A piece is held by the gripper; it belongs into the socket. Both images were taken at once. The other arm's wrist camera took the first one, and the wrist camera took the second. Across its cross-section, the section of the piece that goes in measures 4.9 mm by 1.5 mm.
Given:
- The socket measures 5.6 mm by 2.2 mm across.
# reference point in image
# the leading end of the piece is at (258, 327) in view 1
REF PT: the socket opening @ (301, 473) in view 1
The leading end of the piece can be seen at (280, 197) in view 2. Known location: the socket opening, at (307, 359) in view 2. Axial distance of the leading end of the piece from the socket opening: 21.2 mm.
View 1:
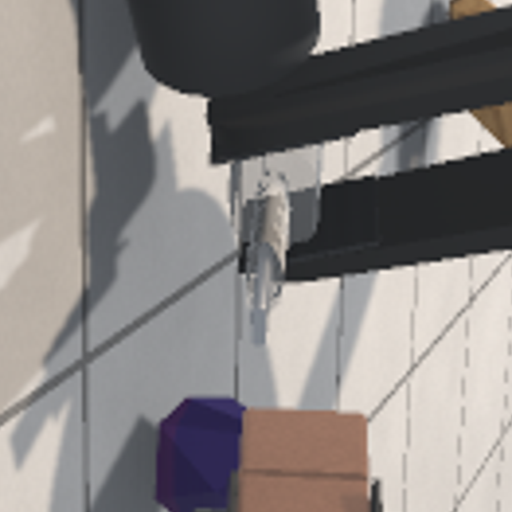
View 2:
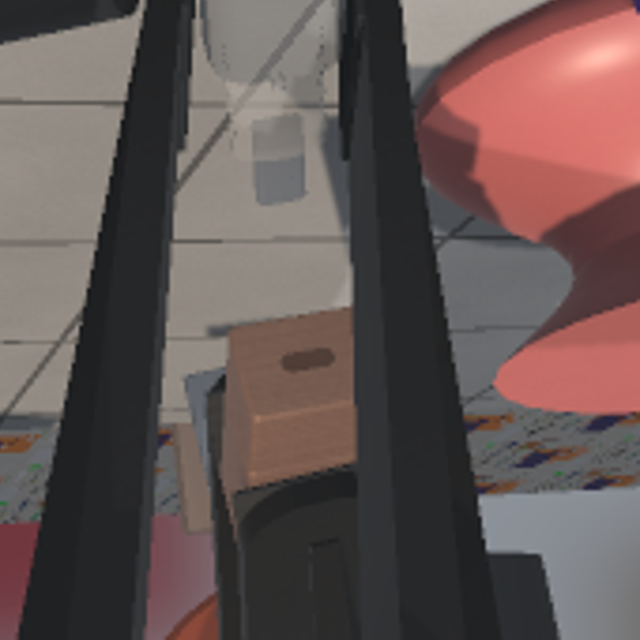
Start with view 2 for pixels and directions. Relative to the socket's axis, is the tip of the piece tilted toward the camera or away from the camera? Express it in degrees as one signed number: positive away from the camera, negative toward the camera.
+4

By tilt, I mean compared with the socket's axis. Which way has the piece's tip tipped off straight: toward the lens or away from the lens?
Away from the lens, by 4°.
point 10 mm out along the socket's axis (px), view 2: (313, 301)

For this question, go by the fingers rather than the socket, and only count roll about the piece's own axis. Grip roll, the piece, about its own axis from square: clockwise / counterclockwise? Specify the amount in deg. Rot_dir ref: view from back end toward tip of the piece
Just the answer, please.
13° counterclockwise
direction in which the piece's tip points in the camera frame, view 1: [-0.11, 0.60, -0.79]

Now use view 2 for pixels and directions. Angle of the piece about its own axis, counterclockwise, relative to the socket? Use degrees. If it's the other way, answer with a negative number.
-2

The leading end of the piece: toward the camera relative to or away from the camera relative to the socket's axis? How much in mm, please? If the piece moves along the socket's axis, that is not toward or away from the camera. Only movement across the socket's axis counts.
3.4 mm away
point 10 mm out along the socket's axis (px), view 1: (301, 413)
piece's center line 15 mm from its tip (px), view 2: (276, 100)

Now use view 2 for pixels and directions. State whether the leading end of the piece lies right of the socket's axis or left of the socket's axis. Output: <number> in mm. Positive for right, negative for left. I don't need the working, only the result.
-4.1

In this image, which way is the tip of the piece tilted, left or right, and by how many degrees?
Right, 4 degrees
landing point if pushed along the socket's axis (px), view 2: (270, 325)
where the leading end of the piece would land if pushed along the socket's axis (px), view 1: (251, 446)

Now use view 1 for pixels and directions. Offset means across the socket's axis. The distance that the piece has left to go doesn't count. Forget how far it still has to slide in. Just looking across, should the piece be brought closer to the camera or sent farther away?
farther away

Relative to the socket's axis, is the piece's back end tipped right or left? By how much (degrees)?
2° right

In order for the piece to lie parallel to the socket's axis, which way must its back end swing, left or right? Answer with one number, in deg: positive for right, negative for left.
-2
